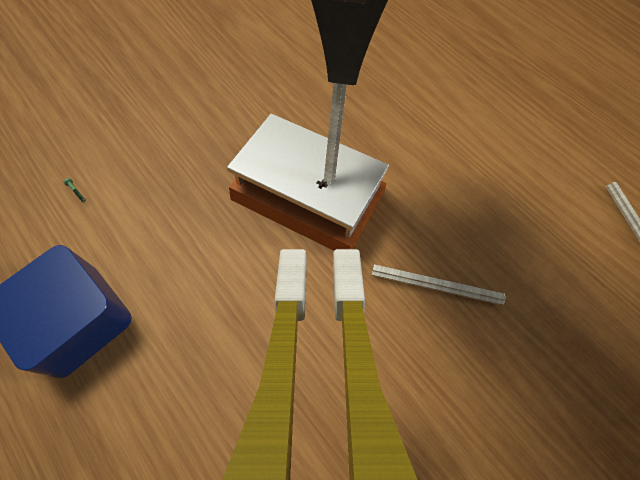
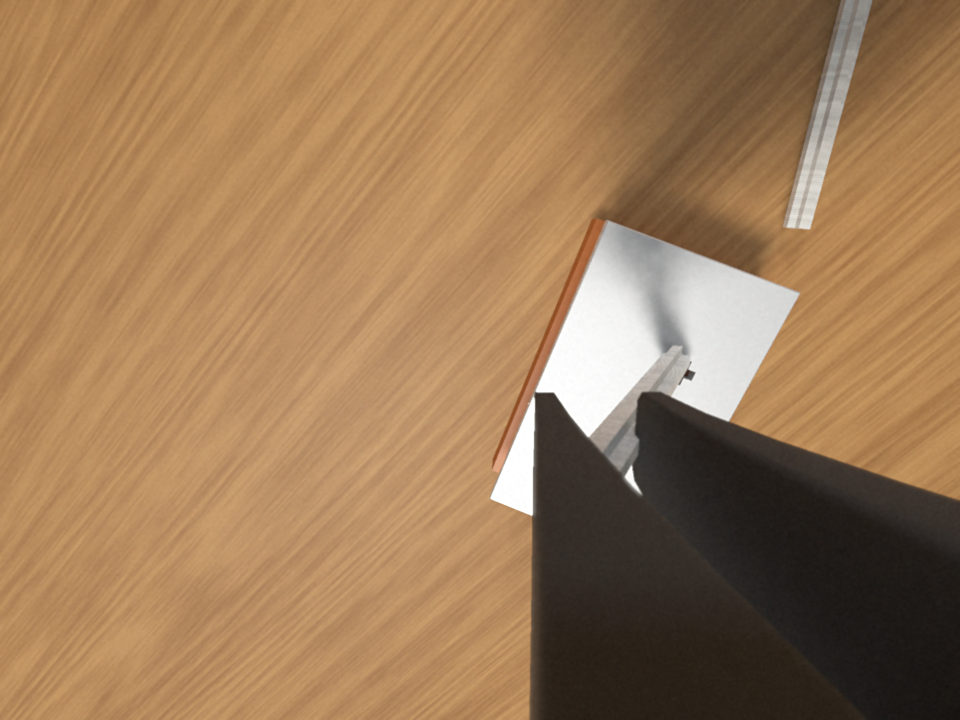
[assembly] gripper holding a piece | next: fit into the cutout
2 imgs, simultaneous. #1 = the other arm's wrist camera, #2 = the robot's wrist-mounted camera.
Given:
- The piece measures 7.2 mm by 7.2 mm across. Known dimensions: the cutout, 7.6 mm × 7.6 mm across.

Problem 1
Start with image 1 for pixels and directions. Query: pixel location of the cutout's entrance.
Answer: (322, 184)

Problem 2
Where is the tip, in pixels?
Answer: (329, 181)

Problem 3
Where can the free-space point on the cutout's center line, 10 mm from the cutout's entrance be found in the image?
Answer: (322, 174)

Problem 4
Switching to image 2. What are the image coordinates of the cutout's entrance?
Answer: (681, 371)

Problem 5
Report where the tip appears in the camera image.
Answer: (676, 358)

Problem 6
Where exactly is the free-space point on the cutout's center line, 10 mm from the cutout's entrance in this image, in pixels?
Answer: (691, 381)

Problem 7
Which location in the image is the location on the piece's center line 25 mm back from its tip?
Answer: (661, 379)

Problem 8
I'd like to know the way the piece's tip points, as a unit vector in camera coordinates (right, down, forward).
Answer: [0.49, -0.20, 0.85]

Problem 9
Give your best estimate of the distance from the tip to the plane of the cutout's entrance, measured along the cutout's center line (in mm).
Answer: 1

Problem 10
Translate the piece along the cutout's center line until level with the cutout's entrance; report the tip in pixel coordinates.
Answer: (675, 357)

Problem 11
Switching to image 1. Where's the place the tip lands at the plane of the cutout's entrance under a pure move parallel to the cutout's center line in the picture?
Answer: (329, 182)

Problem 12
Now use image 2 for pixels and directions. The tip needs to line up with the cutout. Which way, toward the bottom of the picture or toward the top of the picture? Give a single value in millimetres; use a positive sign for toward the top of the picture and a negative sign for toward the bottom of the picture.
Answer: -4

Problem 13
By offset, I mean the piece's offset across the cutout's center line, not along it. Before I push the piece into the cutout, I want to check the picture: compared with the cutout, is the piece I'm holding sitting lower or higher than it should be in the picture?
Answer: higher

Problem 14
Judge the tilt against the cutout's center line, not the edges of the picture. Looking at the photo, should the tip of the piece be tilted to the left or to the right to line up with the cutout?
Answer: To the left.

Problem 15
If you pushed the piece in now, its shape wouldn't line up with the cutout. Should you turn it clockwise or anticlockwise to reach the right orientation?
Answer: Turn it clockwise.

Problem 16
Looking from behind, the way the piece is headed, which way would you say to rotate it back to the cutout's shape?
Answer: Clockwise.

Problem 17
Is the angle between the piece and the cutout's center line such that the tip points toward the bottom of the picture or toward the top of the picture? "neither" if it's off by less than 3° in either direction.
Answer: neither

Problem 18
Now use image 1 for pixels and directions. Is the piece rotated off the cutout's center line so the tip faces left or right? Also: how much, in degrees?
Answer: 2° left
